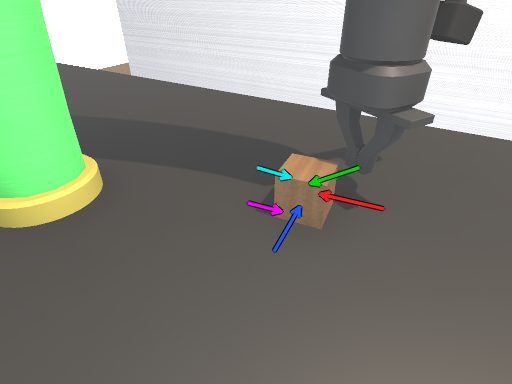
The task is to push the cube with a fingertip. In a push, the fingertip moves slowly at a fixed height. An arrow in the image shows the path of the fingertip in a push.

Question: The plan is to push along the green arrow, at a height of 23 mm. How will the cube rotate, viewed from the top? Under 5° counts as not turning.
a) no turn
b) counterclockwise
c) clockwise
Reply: c
